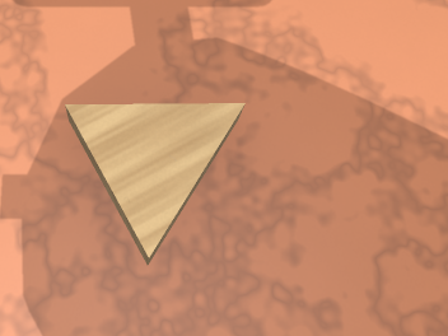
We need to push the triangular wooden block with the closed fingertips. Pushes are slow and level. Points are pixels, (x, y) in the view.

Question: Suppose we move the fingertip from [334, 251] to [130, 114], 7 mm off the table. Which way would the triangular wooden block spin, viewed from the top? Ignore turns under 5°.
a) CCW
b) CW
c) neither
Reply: a
